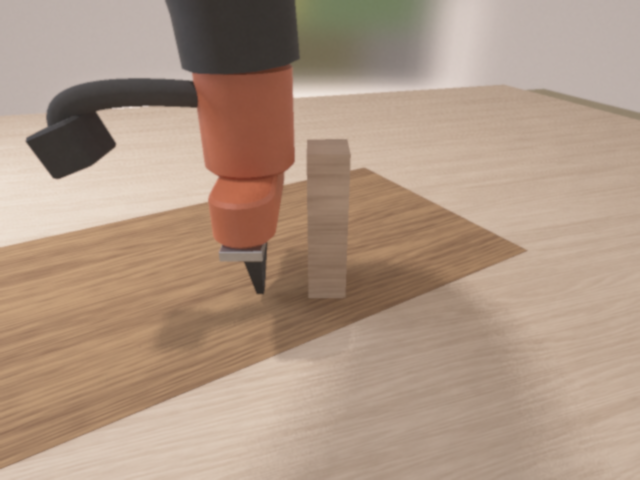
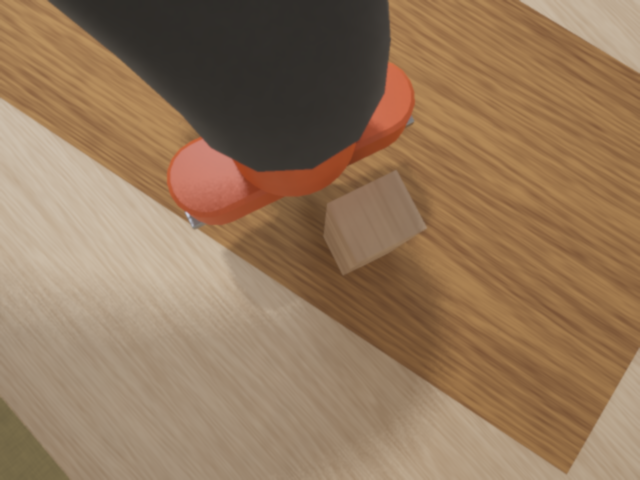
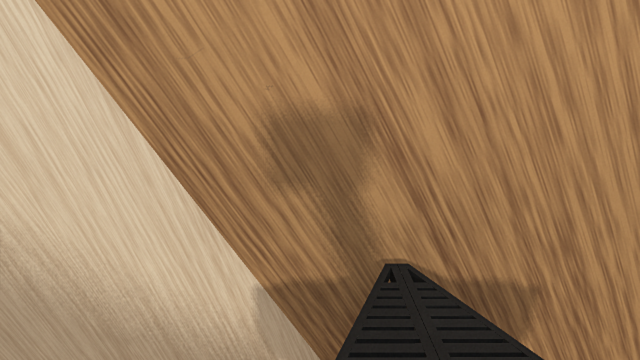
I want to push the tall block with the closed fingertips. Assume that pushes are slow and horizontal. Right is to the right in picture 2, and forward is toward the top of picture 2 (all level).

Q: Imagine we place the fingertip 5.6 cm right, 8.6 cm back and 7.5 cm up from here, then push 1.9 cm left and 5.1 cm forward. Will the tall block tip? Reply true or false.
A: true
